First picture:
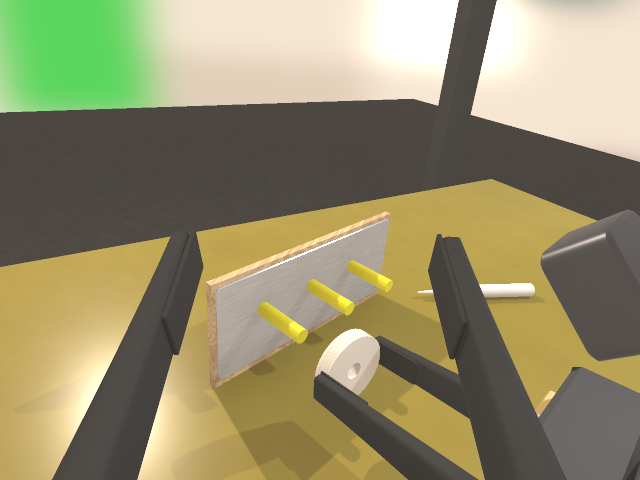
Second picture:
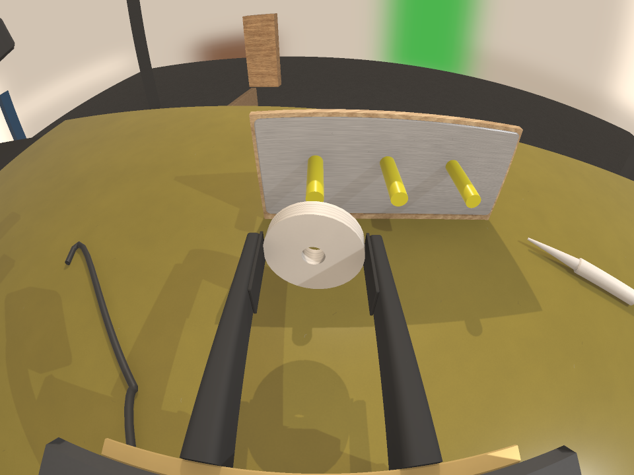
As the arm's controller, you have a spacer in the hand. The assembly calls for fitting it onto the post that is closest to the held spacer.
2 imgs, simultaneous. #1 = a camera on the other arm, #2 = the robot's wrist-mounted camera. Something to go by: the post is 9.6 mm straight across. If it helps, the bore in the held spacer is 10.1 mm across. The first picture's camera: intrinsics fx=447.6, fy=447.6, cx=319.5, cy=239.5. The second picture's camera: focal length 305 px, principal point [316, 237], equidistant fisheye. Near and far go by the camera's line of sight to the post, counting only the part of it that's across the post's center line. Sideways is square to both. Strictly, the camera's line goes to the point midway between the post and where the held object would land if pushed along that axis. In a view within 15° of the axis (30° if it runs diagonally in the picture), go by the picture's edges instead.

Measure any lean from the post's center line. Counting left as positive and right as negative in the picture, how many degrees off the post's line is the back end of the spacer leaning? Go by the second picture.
5.1°
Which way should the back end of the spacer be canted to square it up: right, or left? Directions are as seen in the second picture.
It should be canted right.
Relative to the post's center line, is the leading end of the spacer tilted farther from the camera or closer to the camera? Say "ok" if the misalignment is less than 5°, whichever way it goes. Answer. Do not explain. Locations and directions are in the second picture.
ok
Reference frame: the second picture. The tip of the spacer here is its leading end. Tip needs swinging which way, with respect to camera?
Toward the camera.
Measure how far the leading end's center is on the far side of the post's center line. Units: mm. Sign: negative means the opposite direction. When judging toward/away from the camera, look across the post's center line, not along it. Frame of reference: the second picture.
-1.7
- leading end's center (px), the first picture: [342, 362]
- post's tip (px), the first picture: [302, 336]
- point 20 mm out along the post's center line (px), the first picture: [325, 353]
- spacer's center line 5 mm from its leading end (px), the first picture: [348, 366]
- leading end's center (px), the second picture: [315, 241]
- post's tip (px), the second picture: [314, 198]
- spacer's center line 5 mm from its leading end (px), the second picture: [314, 249]
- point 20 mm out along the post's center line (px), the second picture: [314, 224]
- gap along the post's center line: 32.7 mm
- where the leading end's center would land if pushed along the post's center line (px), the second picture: [316, 196]
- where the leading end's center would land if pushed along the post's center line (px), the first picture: [303, 334]
